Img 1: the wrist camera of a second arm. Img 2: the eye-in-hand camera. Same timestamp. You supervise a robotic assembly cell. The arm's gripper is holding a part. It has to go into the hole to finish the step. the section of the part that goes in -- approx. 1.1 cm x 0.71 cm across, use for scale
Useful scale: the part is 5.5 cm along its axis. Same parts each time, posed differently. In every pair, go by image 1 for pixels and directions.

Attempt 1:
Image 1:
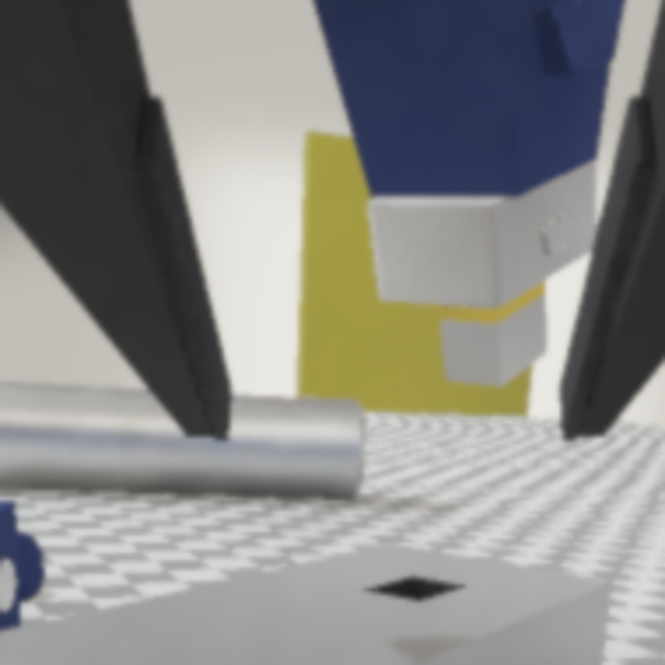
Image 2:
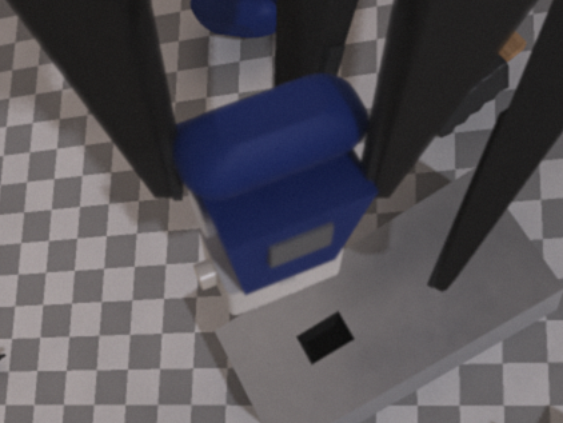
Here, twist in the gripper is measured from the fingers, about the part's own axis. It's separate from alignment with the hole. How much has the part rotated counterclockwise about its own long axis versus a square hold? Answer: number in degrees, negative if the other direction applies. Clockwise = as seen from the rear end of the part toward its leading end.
24
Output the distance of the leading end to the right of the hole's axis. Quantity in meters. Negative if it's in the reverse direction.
0.0077
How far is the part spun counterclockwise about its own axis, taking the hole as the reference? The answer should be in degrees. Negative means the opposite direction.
-3
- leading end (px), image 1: (498, 367)
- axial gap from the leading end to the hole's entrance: 0.0269 m

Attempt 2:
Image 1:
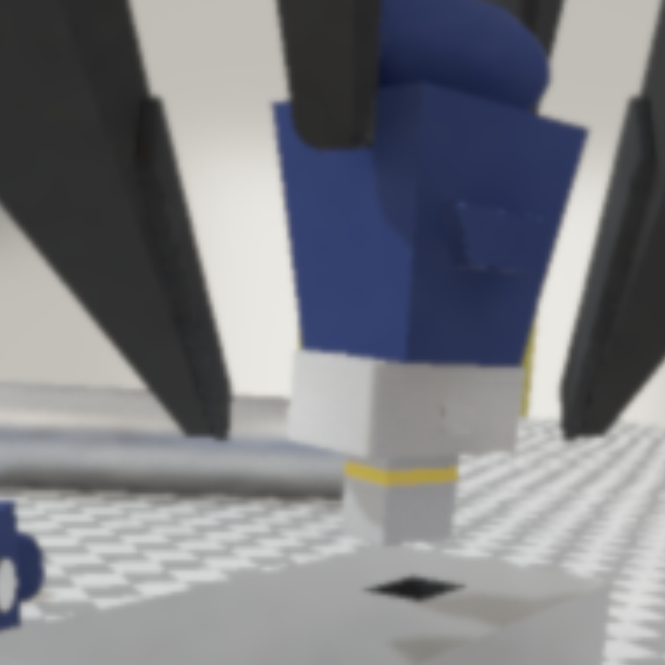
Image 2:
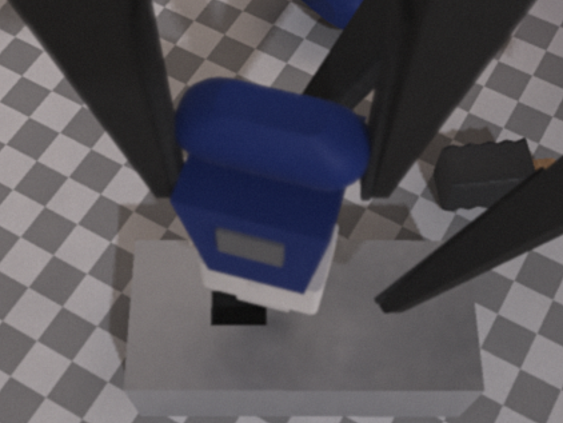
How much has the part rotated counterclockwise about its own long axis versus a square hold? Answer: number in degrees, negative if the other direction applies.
-16
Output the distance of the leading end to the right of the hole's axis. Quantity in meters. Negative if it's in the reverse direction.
-0.0027
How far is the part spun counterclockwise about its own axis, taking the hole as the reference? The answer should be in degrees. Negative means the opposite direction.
-16
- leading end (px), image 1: (397, 537)
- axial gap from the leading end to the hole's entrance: 0.0071 m

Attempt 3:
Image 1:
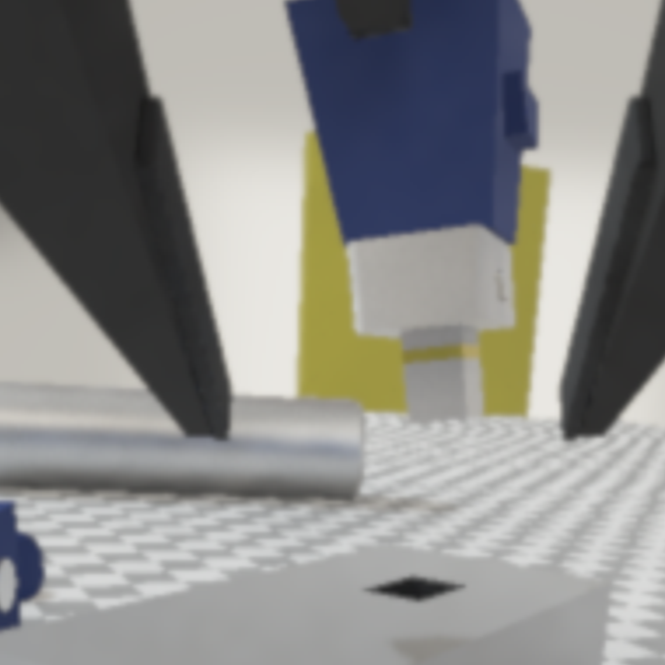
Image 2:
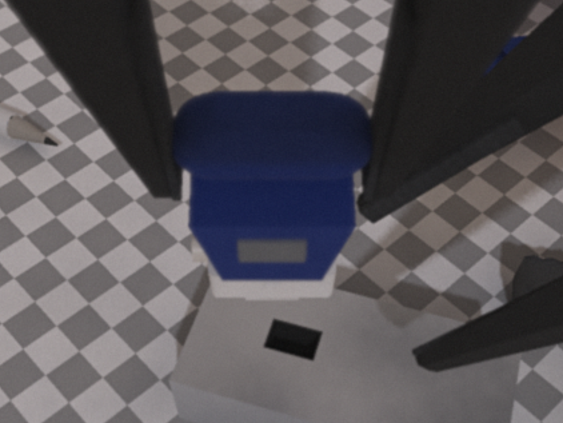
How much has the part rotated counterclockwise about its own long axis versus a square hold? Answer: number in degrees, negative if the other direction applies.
0
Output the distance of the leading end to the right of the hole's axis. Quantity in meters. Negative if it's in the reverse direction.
0.0024
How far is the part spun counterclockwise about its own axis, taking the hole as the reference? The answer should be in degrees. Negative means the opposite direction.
17
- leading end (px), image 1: (447, 419)
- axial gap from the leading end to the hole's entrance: 0.0202 m

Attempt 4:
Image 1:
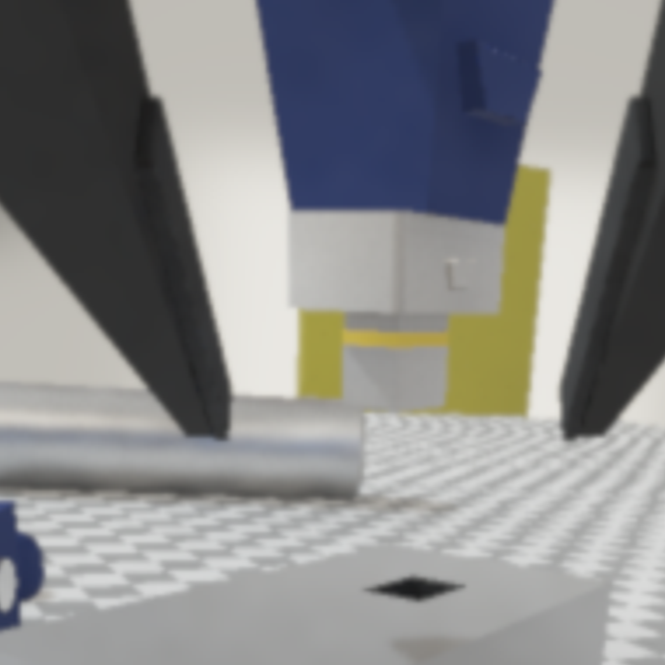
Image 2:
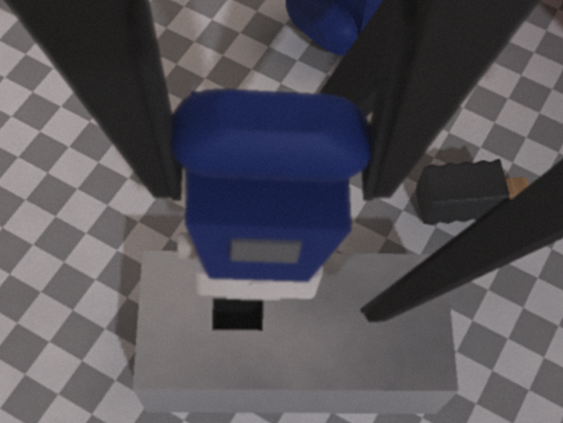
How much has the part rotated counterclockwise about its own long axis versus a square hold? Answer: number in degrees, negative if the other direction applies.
0
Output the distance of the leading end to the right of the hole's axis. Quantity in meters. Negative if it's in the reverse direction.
-0.0039
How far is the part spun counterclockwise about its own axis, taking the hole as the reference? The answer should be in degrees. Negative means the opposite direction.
0
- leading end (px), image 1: (394, 407)
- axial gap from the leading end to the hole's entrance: 0.0217 m

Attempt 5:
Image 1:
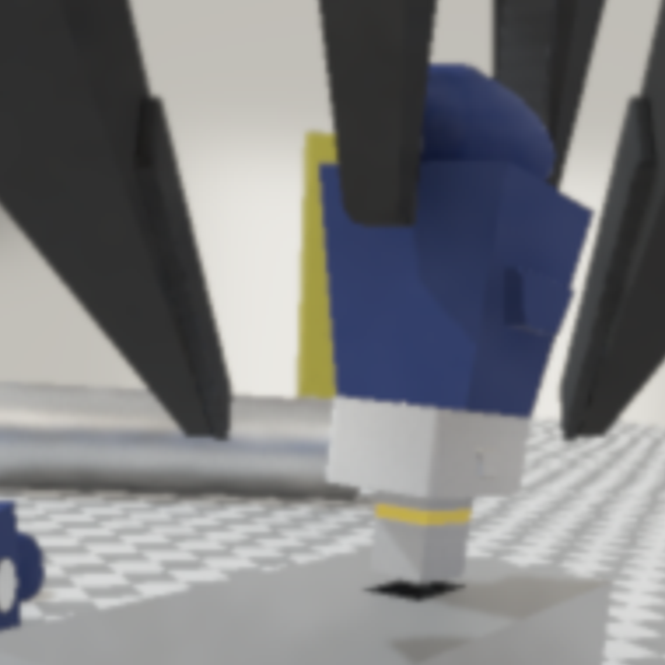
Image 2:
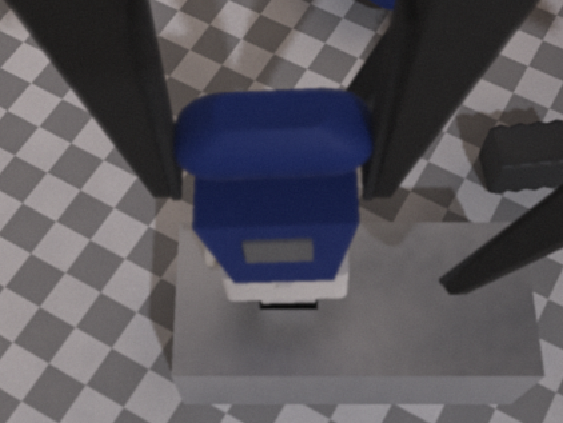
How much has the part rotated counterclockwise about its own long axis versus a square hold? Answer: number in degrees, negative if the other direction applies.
0
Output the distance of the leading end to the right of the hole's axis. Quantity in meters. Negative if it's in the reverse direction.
0.0001
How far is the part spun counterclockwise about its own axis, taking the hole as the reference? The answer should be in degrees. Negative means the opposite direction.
0
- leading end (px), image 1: (417, 575)
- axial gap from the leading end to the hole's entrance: 0.0017 m
